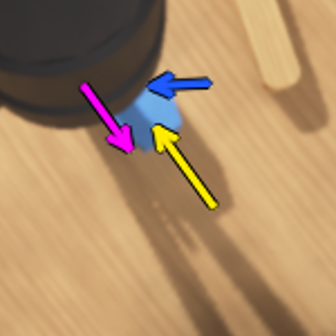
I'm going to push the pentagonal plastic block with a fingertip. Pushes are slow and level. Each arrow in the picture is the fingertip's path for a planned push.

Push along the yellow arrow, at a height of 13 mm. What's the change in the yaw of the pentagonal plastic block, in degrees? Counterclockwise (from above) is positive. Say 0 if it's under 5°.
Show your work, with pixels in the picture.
The push goes from [213, 205] to [157, 129].
In the picture, it goes mostly up.
The center of mass is at [146, 115].
The push's line passes through the center of mass.
Pushing up, through the center of mass, slides it with almost no turn.
Answer: 0
